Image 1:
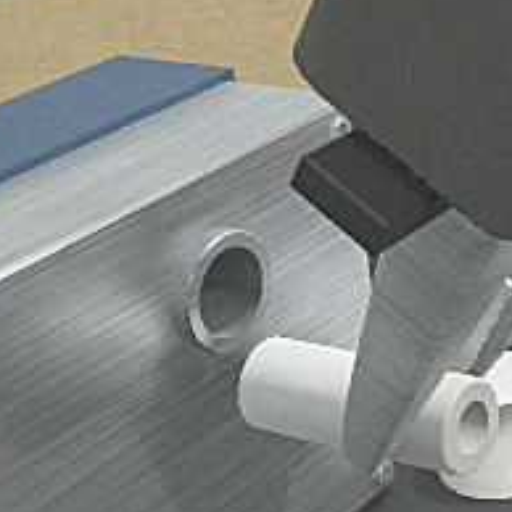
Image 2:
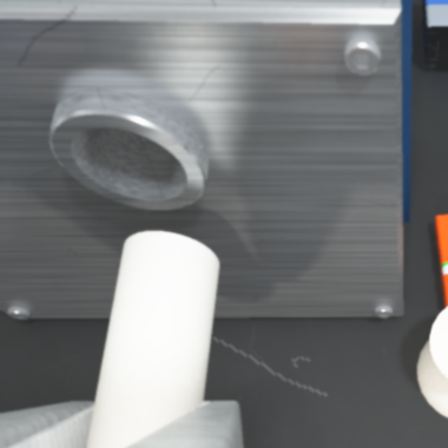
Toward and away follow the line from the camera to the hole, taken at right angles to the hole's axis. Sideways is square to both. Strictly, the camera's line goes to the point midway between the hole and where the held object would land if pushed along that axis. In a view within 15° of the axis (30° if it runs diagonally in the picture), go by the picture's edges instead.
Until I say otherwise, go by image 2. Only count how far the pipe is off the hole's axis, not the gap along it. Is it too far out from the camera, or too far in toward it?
Too far out from the camera, 15.5 mm.

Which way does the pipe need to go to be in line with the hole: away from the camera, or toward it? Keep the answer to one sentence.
It needs to go toward the camera.

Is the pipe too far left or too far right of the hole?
right

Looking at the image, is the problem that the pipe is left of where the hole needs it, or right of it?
It's right of it.

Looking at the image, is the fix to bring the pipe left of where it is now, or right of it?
The fix is to bring it left.
